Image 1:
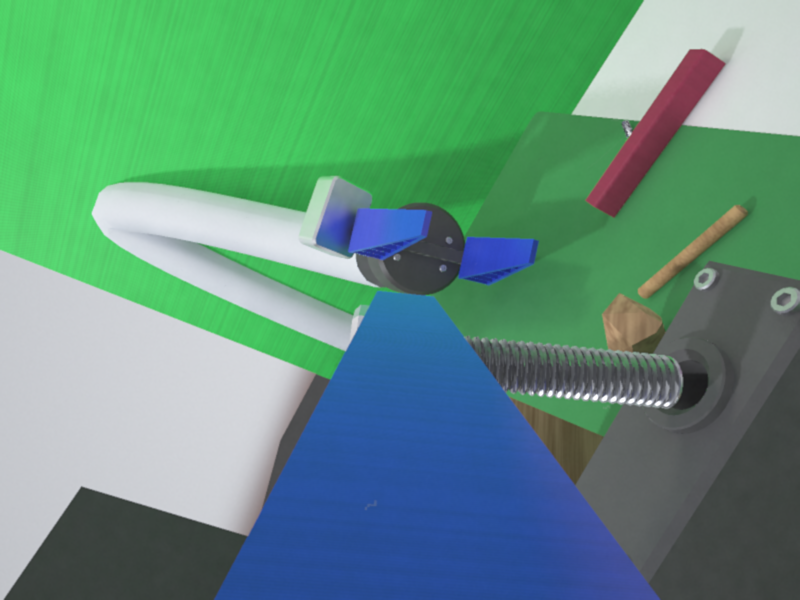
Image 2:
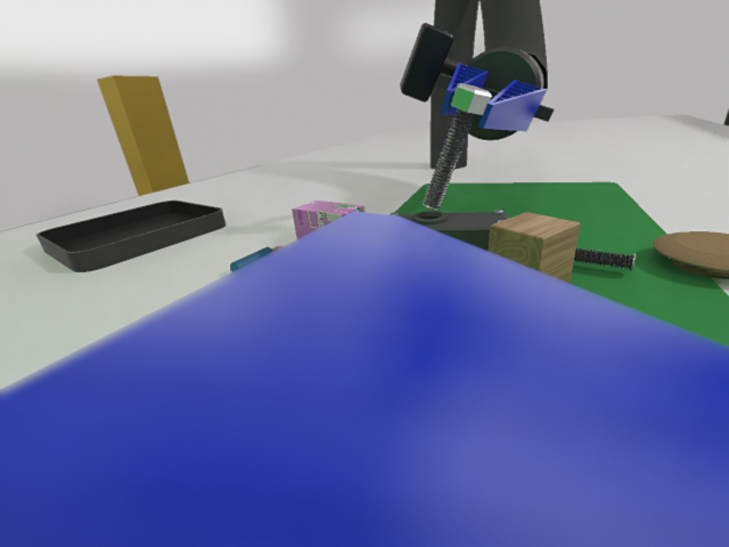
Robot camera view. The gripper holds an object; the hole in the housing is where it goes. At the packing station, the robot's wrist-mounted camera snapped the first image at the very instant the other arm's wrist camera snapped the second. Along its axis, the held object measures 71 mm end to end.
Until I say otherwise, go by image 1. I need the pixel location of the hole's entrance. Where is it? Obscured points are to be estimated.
[677, 381]
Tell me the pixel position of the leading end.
[667, 381]
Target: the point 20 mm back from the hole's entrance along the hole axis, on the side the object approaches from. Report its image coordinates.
[610, 349]
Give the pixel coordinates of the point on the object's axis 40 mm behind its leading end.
[492, 364]
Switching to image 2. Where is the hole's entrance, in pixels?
[429, 215]
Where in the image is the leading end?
[431, 205]
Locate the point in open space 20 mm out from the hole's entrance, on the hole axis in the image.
[429, 184]
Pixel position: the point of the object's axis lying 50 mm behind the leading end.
[459, 128]
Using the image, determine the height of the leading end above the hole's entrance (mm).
5.6 mm
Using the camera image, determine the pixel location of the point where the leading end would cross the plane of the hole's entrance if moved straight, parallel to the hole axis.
[431, 214]
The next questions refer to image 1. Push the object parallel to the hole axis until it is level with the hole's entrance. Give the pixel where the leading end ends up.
[686, 390]
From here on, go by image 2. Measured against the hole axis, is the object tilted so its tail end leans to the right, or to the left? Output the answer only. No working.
Right
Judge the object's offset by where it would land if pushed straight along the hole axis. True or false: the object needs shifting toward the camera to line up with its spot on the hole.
True
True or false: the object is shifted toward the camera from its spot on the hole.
False
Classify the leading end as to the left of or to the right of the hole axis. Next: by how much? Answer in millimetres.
Right, 1.0 mm
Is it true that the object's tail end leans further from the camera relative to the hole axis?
No
